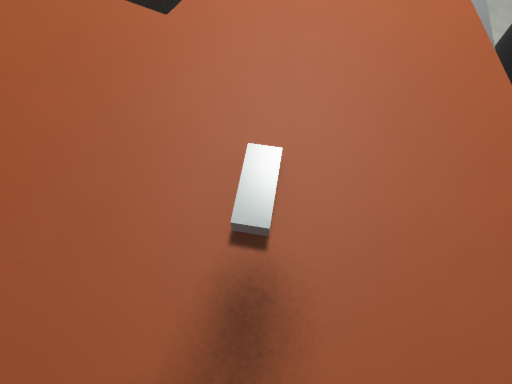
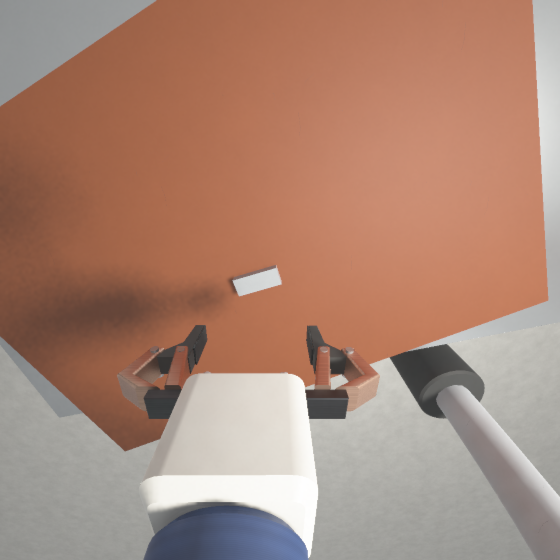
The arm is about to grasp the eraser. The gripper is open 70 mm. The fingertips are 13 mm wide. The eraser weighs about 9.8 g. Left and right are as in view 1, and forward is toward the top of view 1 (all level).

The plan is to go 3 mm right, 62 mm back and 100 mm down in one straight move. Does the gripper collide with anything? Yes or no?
No
